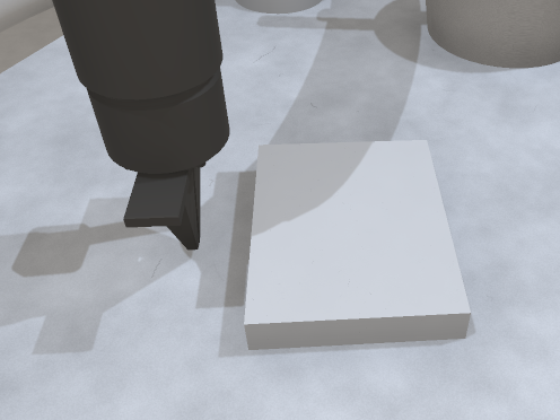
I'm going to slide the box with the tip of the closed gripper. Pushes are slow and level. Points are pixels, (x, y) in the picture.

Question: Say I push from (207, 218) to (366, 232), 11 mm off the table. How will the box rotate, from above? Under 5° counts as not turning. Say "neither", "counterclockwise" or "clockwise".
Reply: neither
